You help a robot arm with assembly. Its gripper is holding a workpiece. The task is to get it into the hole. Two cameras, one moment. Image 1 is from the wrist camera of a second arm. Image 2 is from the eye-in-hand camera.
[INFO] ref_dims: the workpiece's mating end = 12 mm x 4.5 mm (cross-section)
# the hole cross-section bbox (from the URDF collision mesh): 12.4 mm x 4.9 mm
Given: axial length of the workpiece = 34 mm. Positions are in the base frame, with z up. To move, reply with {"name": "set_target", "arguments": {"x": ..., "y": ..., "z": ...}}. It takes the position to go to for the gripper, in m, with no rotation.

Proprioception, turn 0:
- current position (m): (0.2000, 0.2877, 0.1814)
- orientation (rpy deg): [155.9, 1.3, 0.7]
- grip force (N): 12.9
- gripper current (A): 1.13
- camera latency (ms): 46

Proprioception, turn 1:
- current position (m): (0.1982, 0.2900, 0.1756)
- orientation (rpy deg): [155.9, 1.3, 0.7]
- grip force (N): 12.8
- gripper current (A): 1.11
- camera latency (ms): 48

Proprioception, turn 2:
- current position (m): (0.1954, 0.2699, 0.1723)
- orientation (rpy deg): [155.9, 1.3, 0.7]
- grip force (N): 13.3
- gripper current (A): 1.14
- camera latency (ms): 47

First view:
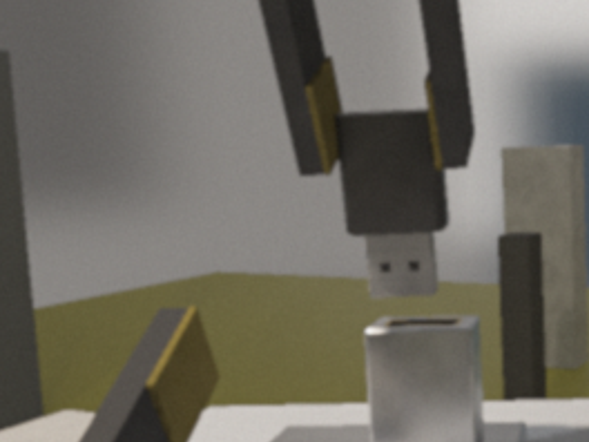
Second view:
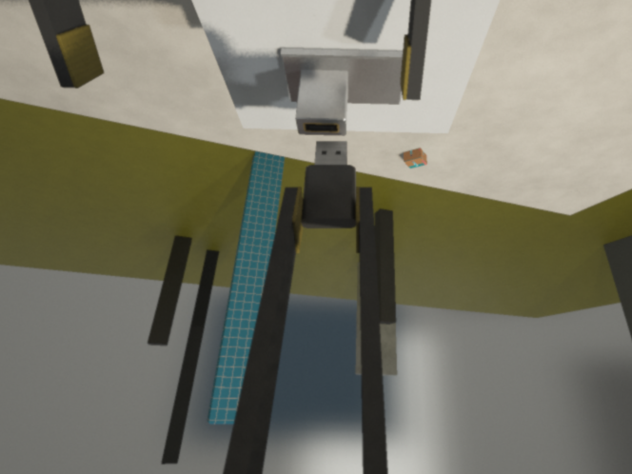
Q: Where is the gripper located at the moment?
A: (0.1954, 0.2699, 0.1723)

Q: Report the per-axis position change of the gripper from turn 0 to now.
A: (-0.0046, -0.0178, -0.0091)

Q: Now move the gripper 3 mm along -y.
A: {"name": "set_target", "arguments": {"x": 0.1954, "y": 0.2669, "z": 0.1723}}
